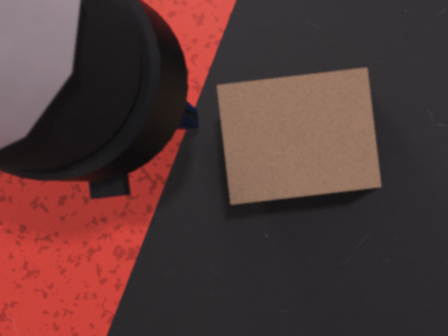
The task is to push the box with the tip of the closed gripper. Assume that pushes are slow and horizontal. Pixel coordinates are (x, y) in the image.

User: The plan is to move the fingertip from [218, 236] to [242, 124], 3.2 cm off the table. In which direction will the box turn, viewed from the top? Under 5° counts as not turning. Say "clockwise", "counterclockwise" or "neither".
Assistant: clockwise

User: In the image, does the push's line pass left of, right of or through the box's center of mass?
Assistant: Left of it

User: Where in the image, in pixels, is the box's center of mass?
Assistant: [308, 141]

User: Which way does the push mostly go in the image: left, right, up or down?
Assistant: up
